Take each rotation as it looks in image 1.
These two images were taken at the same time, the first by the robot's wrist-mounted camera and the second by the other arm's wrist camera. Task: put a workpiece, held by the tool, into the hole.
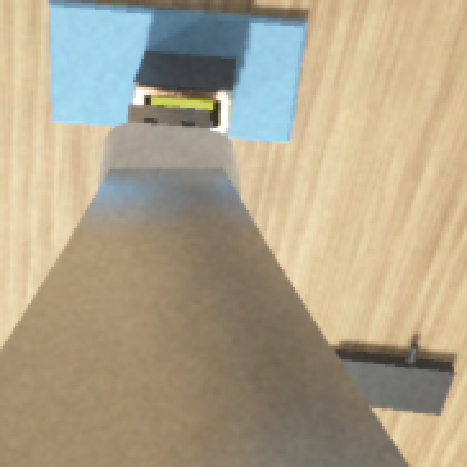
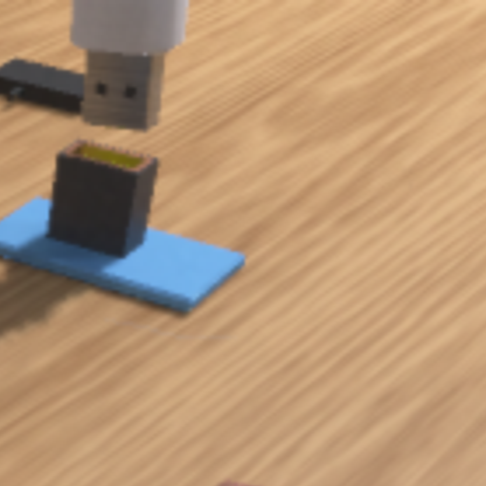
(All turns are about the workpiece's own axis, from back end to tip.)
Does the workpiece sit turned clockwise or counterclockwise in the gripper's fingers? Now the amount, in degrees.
clockwise, 5°
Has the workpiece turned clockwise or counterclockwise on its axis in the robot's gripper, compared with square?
clockwise
